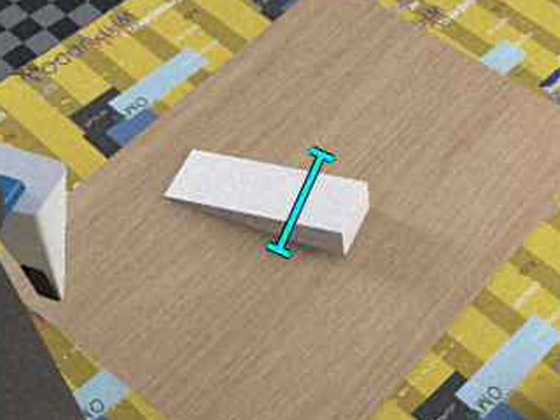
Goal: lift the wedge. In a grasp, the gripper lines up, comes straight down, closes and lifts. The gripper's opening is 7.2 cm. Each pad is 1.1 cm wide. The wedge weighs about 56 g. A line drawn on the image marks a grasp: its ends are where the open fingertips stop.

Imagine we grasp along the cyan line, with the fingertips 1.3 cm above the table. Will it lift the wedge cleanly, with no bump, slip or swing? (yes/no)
yes
